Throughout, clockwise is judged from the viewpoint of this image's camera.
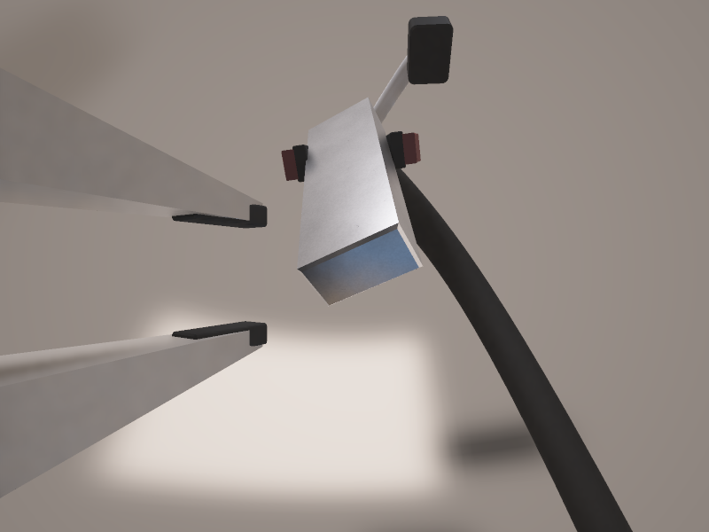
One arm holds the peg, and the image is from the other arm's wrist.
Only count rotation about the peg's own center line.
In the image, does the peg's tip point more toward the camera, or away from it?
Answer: Toward
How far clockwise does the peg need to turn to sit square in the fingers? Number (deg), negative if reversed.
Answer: +21
